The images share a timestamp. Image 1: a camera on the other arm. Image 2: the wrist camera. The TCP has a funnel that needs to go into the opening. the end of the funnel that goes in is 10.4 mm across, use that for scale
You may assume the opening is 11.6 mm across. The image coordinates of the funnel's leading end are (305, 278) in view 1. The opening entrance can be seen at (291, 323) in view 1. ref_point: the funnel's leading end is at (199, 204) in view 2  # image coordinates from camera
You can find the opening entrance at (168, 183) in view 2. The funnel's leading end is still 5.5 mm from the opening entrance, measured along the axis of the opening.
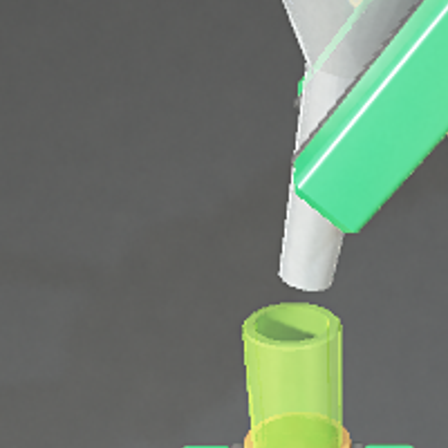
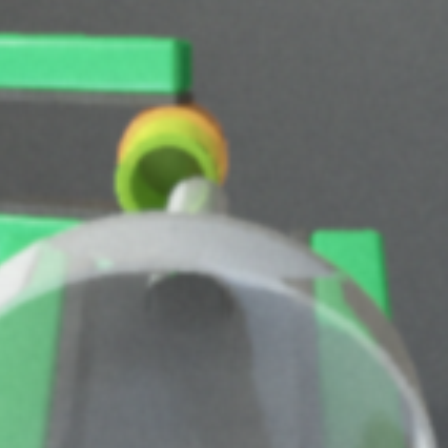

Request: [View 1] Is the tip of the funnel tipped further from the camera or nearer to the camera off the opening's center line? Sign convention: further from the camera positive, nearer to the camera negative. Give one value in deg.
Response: 2
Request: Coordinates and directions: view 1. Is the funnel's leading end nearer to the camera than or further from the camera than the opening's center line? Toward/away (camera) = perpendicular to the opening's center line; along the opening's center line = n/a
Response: further
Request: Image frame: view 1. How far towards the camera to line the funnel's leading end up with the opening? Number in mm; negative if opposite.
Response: 5
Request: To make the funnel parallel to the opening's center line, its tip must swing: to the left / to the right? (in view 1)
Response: right
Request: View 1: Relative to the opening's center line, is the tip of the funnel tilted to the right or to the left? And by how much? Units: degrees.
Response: 12° left
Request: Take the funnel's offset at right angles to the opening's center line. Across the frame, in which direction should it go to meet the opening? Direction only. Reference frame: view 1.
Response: left
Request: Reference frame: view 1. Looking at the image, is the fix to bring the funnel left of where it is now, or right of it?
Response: The fix is to bring it left.
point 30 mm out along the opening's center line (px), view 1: (282, 122)
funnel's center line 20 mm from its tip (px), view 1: (329, 151)
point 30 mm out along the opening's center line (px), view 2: (158, 223)
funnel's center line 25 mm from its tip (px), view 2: (191, 280)
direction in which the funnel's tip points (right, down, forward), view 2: [0.00, -0.39, 0.92]
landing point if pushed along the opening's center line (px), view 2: (200, 198)
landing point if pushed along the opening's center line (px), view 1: (306, 309)
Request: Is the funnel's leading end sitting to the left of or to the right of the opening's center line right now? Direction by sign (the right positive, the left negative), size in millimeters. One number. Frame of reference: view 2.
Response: 5
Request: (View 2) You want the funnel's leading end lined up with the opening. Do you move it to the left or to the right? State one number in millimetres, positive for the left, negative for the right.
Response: 5
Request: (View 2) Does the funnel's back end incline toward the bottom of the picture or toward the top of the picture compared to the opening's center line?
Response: down
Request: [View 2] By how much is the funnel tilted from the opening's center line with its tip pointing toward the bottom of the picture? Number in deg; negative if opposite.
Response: -12
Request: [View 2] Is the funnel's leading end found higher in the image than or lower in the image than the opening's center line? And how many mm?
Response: 2 mm lower
